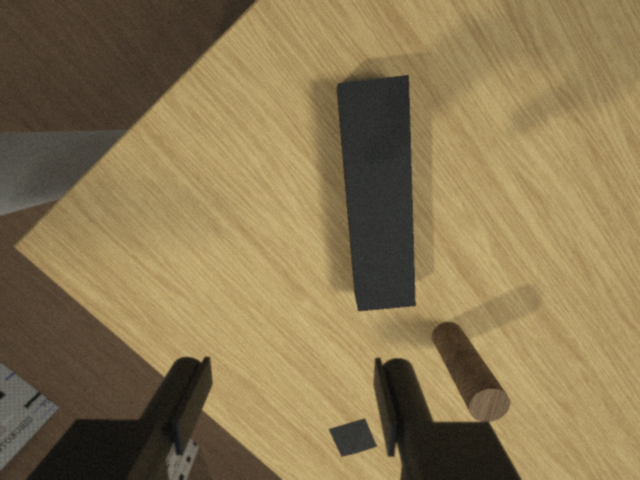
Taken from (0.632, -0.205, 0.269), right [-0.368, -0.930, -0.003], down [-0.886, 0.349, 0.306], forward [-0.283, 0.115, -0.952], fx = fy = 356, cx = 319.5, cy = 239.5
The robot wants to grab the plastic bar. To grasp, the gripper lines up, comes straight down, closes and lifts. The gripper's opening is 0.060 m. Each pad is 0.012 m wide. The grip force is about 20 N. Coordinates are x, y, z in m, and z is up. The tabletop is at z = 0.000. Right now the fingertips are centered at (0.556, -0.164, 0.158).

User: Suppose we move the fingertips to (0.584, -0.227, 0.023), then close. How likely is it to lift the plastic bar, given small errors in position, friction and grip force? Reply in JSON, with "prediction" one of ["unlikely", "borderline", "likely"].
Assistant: {"prediction": "likely"}
